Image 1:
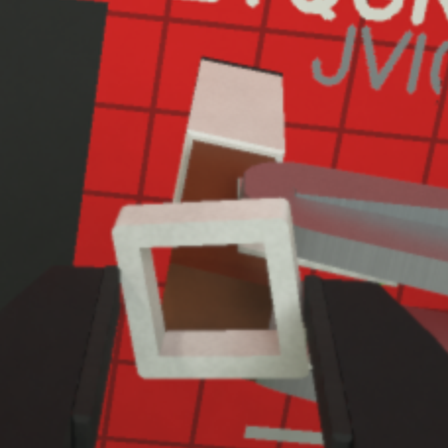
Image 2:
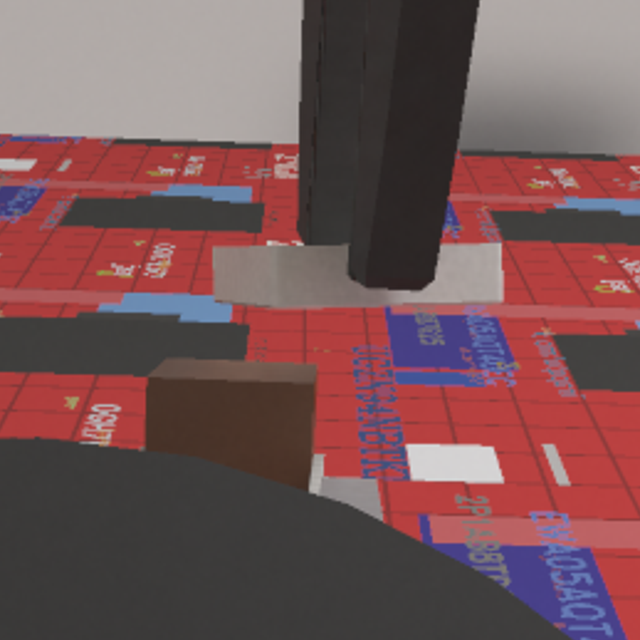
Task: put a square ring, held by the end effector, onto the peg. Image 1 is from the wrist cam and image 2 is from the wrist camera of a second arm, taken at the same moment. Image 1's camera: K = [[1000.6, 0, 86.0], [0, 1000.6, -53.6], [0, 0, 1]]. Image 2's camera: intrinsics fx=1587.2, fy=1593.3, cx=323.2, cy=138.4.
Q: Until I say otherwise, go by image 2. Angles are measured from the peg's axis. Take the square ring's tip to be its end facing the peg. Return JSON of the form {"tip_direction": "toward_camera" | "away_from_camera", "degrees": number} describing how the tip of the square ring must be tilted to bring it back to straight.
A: {"tip_direction": "away_from_camera", "degrees": 3}
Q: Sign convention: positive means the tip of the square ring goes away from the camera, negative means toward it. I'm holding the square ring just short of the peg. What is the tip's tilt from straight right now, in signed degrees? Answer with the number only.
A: -3
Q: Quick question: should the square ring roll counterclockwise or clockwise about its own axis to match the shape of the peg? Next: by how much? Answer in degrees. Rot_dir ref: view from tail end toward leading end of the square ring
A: Clockwise, 19°
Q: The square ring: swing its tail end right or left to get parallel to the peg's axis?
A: Right
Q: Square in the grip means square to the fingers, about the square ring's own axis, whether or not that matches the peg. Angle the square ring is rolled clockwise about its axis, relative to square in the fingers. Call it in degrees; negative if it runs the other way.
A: -9
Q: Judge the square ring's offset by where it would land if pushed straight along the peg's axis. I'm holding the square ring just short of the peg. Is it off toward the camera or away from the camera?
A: It's off away from the camera.
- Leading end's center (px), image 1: (214, 277)
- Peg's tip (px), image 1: (213, 322)
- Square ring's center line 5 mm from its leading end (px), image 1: (210, 298)
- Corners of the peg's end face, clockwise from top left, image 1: (169, 262), (277, 288), (256, 382), (151, 356)
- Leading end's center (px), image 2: (351, 303)
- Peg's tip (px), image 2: (236, 370)
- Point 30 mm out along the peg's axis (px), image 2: (247, 59)
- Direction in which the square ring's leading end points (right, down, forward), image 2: [0.01, 1.00, -0.07]
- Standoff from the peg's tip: 6.7 mm
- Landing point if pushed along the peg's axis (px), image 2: (349, 372)
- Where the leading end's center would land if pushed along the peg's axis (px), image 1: (217, 252)
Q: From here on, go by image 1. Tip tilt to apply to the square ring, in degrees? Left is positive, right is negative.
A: +3°
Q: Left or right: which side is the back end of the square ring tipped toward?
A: Left
